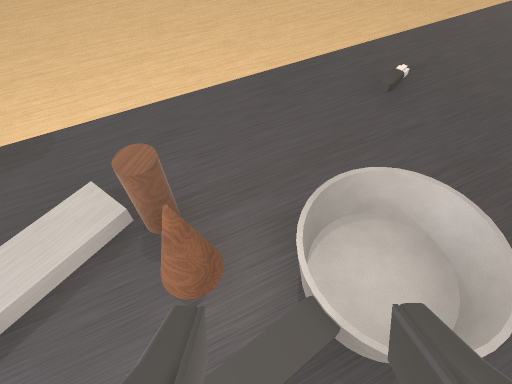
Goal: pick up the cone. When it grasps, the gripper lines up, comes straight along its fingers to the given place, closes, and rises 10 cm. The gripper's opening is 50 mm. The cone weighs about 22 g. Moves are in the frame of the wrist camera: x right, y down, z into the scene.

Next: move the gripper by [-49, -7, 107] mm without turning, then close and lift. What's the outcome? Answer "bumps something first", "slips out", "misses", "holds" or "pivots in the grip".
holds

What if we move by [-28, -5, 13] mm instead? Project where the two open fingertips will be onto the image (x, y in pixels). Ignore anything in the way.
[125, 298] and [283, 296]

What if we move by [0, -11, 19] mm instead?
[215, 274] and [364, 272]

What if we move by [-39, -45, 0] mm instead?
[63, 169] and [245, 166]
